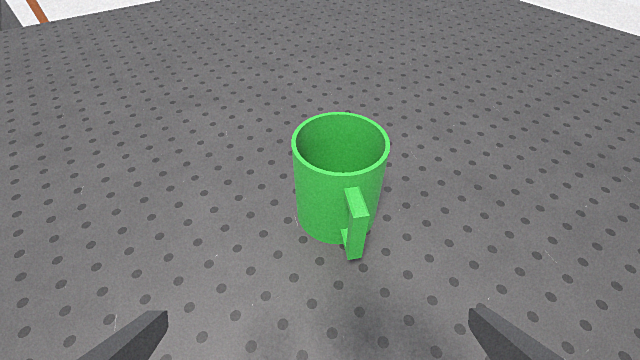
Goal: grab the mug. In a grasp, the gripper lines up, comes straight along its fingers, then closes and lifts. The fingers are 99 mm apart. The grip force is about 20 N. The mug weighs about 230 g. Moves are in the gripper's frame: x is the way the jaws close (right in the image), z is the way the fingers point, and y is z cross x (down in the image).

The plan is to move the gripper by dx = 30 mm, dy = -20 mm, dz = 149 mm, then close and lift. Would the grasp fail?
No.

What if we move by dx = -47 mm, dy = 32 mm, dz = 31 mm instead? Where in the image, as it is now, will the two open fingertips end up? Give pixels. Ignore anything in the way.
(99, 347) and (324, 345)

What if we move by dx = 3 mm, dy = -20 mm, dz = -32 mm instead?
(106, 315) and (553, 312)
